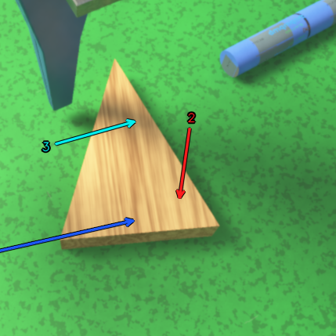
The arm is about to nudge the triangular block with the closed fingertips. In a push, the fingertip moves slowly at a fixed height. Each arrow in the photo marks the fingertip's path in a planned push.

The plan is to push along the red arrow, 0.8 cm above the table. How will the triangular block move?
It slides, and turns clockwise by about 15° (seen from above).
